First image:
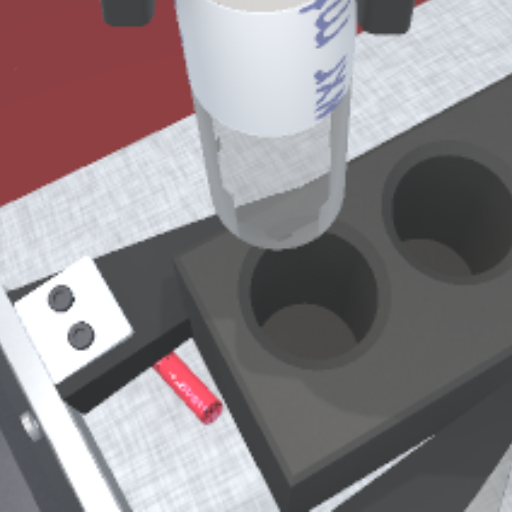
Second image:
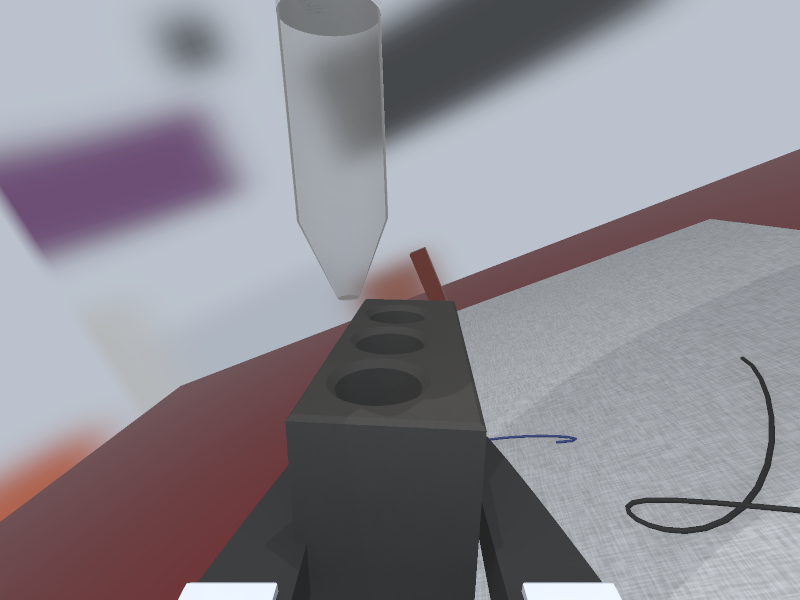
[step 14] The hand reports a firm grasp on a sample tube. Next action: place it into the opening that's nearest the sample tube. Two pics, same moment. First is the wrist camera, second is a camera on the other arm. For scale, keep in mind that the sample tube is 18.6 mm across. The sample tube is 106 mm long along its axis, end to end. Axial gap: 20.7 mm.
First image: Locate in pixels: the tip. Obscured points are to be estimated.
[279, 225]
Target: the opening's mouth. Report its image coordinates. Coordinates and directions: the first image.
[314, 289]
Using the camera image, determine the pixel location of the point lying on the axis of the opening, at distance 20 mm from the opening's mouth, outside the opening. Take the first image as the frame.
[318, 252]
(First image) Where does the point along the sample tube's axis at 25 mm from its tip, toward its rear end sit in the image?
[275, 159]
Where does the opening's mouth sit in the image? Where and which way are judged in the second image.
[378, 379]
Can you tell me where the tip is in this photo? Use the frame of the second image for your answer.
[348, 297]
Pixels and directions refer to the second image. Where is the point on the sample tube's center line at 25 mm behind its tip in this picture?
[340, 177]
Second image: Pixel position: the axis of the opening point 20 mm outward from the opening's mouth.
[377, 297]
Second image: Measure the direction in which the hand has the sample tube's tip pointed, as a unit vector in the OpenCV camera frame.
[0.03, 0.97, 0.26]
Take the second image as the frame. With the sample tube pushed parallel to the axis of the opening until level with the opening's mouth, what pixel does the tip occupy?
[350, 384]
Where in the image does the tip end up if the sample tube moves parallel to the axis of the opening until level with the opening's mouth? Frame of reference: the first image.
[278, 266]
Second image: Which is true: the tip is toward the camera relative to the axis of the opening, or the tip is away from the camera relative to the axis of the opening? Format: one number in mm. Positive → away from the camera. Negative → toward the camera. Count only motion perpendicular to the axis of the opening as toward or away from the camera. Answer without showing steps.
-2
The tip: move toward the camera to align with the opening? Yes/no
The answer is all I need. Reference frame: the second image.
no
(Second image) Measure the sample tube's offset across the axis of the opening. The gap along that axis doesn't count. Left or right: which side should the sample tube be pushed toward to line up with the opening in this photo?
right
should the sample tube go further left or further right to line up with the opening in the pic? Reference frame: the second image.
further right
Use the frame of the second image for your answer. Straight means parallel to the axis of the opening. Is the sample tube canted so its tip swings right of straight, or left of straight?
Right
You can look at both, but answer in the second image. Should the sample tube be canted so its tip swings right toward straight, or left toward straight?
Left
